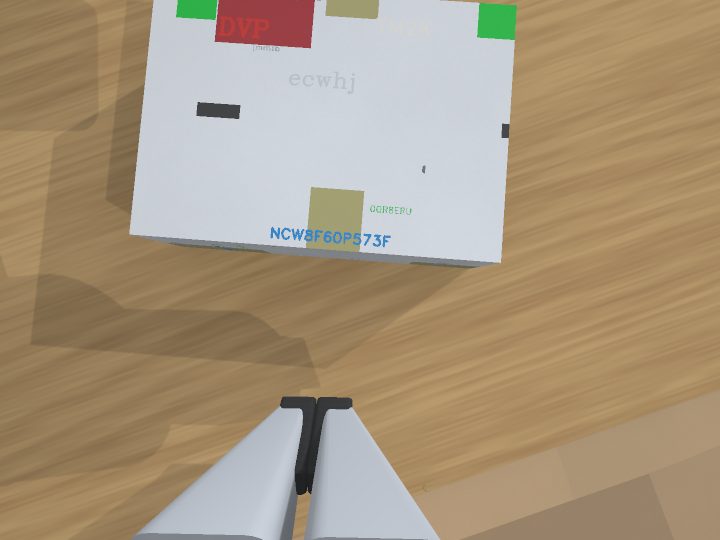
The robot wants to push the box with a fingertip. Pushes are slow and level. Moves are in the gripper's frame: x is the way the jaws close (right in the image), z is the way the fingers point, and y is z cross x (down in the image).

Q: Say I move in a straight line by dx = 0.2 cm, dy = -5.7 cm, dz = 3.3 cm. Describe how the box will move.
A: It slides along with almost no turn.

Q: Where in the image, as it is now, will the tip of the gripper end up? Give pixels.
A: (327, 173)

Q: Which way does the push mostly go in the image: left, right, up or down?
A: up

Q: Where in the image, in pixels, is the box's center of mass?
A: (329, 140)
